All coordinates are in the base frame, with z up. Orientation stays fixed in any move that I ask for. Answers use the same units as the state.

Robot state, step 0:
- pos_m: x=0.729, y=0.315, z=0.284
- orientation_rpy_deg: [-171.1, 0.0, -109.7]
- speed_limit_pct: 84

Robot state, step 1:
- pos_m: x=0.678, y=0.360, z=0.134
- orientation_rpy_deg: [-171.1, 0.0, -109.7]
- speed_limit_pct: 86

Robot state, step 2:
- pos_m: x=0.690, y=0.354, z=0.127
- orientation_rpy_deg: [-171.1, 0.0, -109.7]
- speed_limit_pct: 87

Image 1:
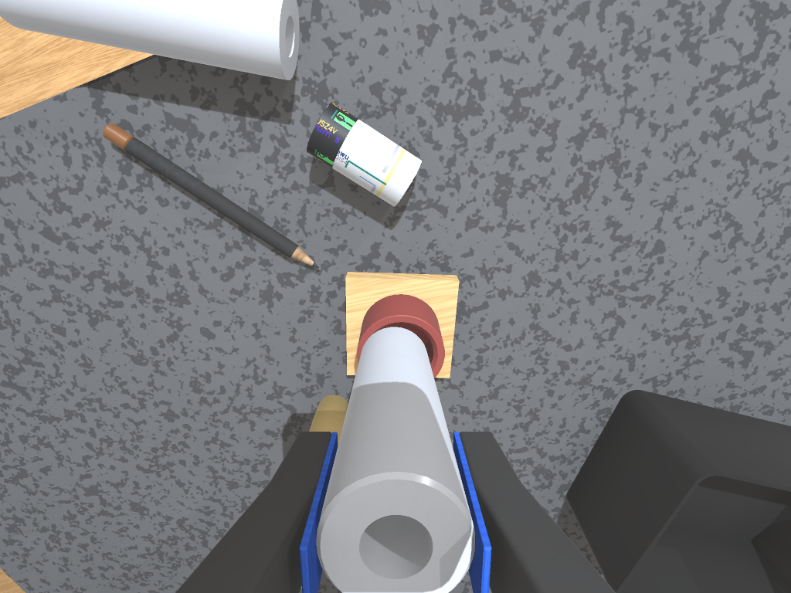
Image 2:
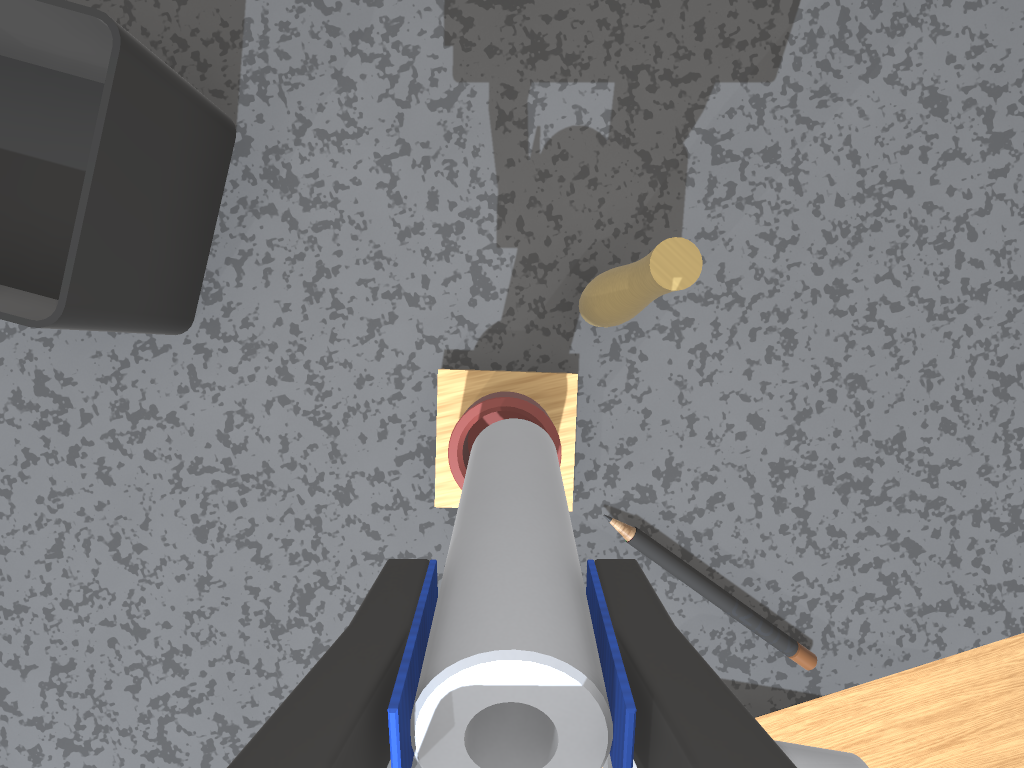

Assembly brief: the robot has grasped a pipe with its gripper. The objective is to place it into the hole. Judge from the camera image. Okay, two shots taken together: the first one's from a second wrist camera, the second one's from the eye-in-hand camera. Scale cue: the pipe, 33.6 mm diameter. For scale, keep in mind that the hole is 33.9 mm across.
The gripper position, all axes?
x=0.690, y=0.354, z=0.127
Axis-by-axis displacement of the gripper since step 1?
x=0.012, y=-0.006, z=-0.007
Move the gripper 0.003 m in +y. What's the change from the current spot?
x=0.000, y=0.003, z=0.000
